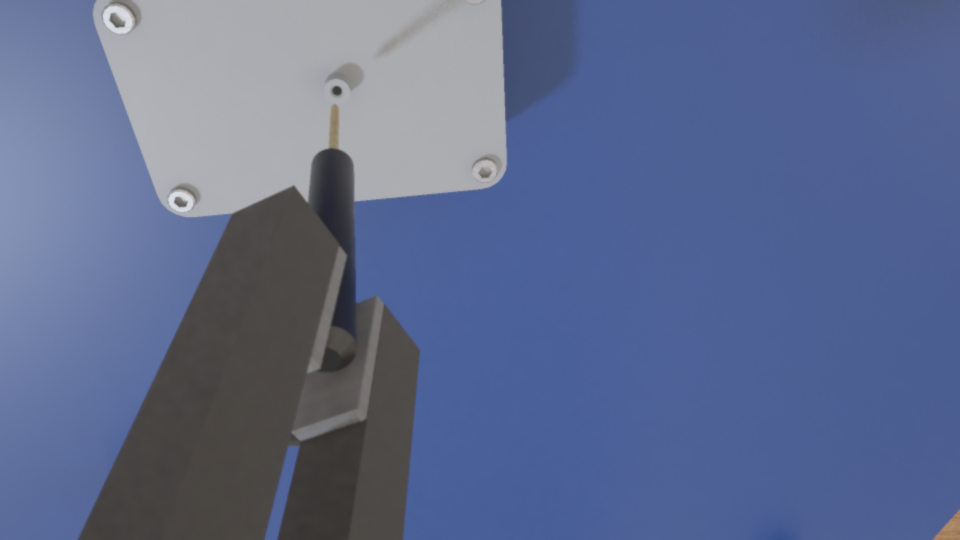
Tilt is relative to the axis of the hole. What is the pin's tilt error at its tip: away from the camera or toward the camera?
The tip is off by 2° away from the camera.
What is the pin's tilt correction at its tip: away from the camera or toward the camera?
The tip needs 2° toward the camera.
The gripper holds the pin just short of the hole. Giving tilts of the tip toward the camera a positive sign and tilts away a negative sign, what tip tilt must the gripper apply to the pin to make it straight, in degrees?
+2°
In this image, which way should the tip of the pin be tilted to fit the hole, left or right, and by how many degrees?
Right, 2 degrees
